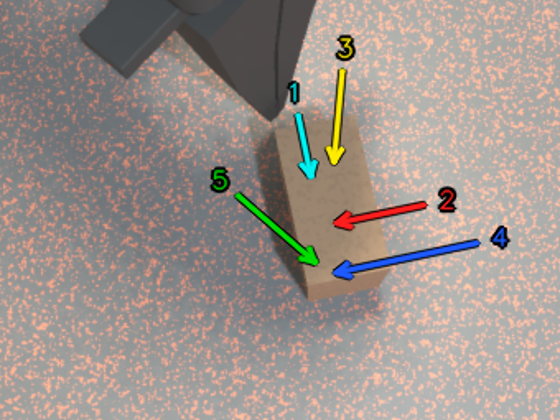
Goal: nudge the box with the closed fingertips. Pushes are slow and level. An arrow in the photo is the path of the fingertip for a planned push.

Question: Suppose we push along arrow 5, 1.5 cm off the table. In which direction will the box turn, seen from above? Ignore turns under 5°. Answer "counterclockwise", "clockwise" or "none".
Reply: counterclockwise
